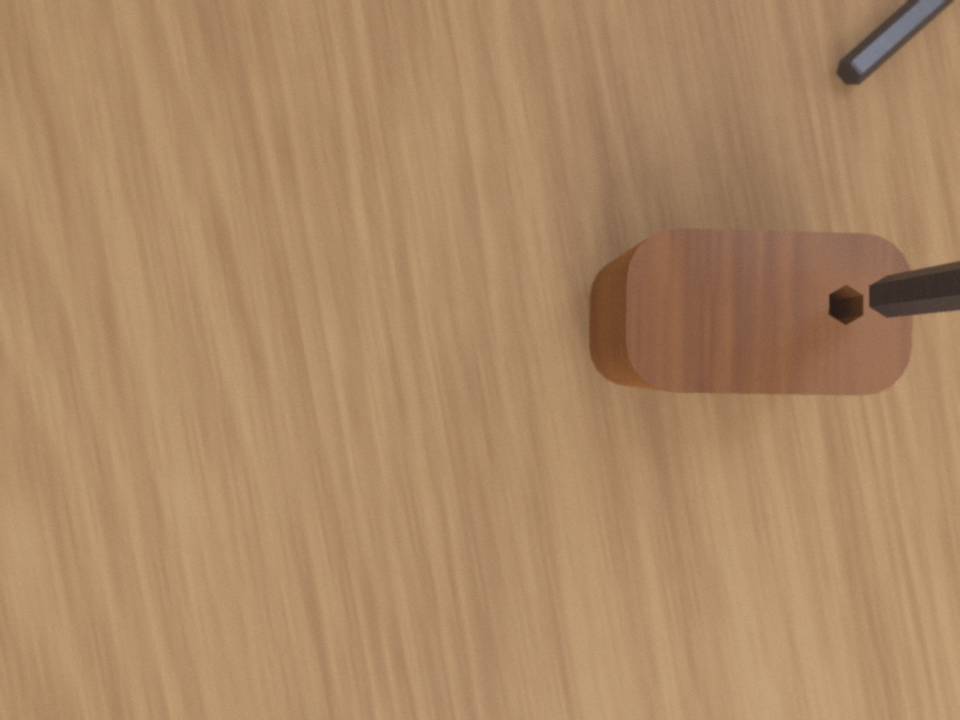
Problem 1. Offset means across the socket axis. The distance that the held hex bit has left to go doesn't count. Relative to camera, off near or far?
Far
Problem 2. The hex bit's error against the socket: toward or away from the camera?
Away
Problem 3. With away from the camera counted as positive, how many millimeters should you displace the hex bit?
-2 mm
